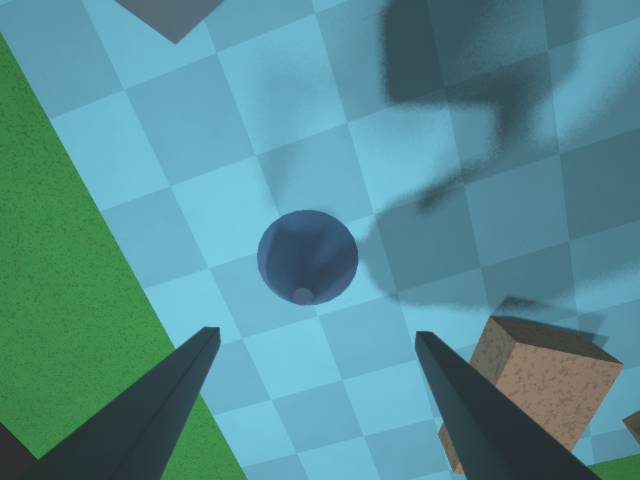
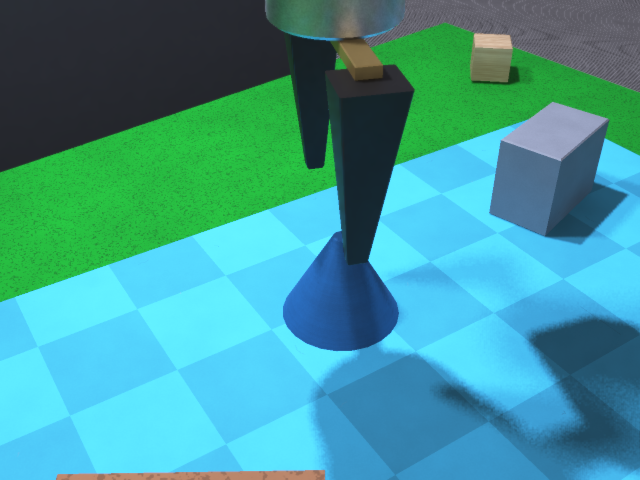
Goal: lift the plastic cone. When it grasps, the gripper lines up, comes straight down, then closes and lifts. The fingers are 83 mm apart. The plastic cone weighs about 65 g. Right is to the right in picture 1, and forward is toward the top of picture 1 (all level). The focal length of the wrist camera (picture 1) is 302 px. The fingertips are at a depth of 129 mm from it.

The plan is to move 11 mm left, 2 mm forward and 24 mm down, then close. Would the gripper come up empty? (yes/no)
yes

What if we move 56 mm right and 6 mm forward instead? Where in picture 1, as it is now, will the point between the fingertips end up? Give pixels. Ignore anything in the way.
(450, 326)

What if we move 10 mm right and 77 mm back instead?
(338, 471)

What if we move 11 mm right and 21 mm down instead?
(339, 312)

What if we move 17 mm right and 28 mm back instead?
(354, 391)
